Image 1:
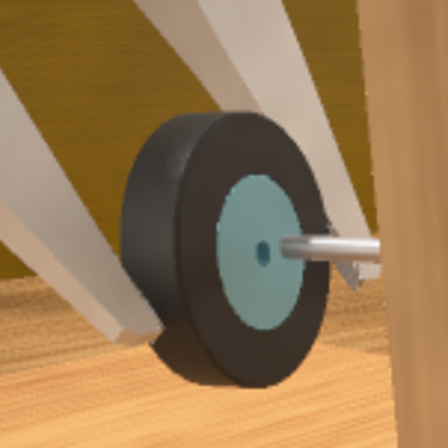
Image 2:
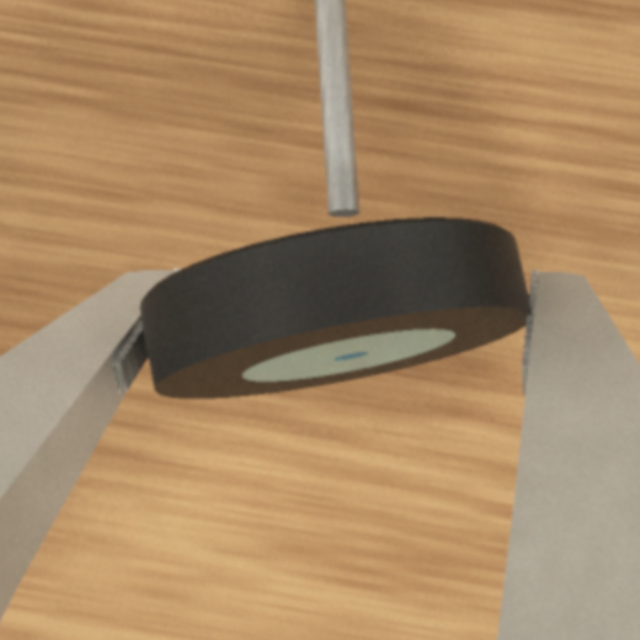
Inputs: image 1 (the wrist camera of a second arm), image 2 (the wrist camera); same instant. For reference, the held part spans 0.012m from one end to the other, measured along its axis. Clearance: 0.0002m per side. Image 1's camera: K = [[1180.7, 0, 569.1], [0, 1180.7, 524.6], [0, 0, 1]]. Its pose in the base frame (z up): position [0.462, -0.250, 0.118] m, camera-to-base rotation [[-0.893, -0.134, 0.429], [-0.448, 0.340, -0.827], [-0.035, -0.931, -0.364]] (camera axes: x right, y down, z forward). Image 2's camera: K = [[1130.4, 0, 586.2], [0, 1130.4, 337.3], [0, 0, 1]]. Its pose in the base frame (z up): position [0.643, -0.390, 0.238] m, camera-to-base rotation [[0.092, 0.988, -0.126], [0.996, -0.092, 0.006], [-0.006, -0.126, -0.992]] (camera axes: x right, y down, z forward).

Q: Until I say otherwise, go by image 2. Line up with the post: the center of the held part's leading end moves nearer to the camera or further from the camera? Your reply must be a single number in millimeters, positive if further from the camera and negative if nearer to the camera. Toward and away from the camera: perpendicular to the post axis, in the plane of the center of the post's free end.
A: -2
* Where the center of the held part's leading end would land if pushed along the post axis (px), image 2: [330, 217]
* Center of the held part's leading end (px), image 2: [334, 273]
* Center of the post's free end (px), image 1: [287, 247]
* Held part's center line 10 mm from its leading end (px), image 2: [348, 345]
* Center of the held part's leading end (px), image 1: [263, 253]
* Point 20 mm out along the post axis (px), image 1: [203, 243]
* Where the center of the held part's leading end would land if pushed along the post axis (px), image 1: [296, 255]
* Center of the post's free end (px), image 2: [344, 213]
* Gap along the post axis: 8 mm

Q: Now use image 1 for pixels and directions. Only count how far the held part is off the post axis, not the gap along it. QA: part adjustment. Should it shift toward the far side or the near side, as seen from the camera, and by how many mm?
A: Near side, 2 mm
